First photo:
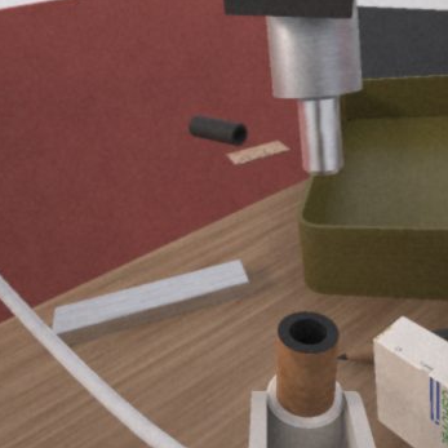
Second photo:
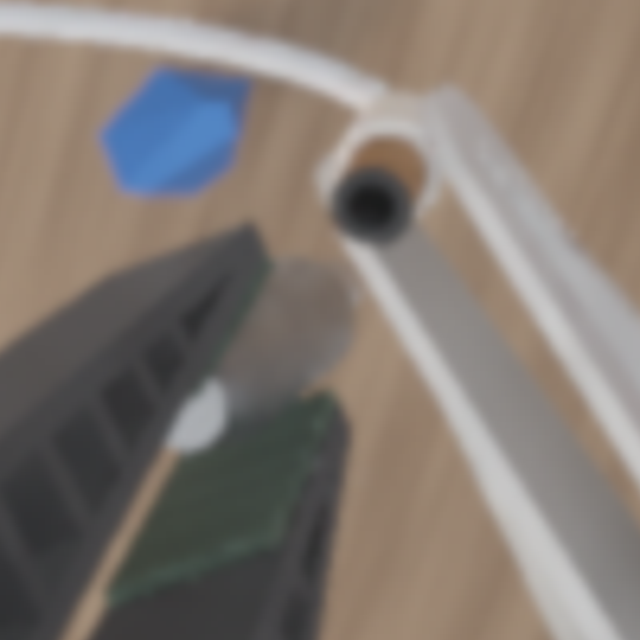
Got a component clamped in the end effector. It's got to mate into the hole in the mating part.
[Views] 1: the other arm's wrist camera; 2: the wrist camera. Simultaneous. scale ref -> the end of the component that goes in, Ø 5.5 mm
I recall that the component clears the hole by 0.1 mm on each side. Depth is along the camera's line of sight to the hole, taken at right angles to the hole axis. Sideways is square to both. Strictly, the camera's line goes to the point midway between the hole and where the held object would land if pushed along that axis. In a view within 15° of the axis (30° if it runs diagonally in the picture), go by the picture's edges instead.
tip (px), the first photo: (323, 172)
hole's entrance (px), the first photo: (308, 331)
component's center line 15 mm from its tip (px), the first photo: (315, 61)
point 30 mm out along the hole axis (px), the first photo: (316, 147)
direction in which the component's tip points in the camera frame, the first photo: [0.10, 0.98, 0.17]
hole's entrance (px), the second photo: (371, 206)
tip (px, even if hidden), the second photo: (337, 284)
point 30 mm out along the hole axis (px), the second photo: (323, 308)
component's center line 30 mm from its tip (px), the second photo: (214, 380)
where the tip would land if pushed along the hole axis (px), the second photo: (378, 198)
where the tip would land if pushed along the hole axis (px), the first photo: (315, 329)

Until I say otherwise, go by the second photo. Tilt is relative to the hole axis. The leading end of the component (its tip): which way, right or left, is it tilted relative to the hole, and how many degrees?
Right, 11.4°

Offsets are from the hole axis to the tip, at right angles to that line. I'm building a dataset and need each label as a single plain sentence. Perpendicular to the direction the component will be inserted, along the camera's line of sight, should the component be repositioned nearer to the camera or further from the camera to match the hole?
It should be repositioned further from the camera.
